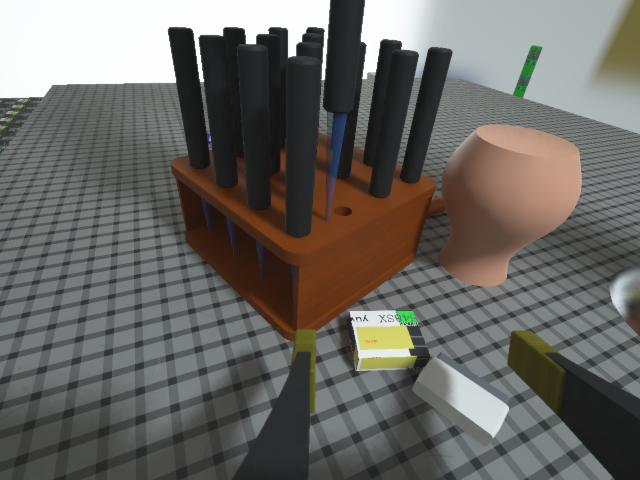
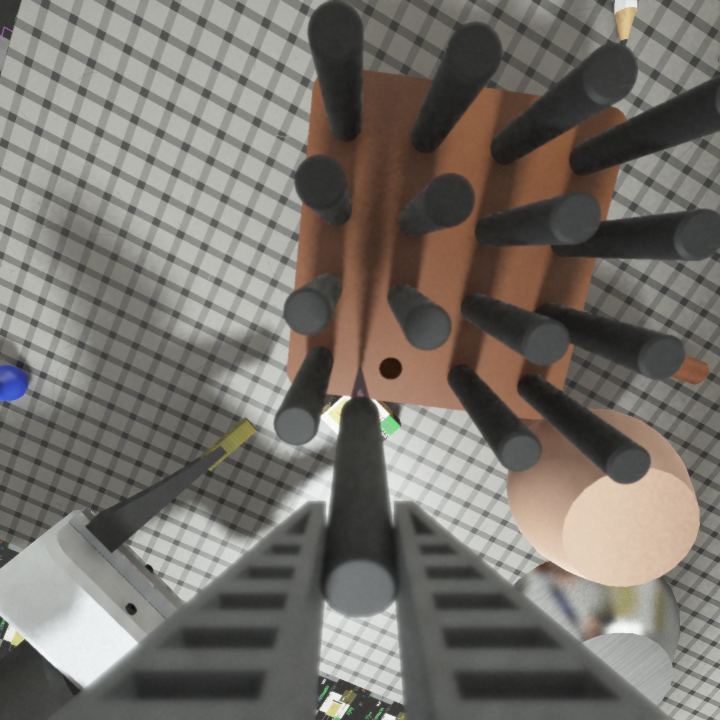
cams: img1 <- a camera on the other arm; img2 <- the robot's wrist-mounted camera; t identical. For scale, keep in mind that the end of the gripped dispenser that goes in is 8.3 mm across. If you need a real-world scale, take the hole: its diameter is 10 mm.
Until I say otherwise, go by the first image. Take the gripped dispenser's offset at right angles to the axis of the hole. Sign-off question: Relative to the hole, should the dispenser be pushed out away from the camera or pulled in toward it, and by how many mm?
Out away from the camera, 11 mm
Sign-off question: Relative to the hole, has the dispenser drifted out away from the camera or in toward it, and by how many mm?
In toward the camera, 11 mm
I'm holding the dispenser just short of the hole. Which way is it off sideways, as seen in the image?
Left.
